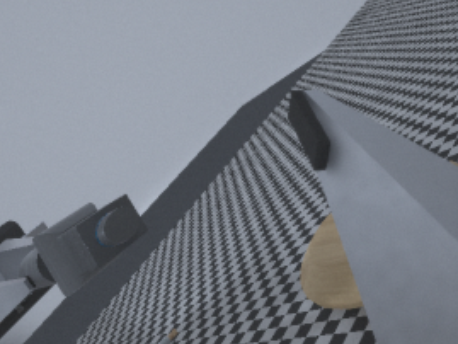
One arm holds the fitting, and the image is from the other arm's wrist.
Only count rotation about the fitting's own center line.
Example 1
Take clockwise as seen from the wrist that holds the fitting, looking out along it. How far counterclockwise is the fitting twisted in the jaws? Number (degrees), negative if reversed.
+7
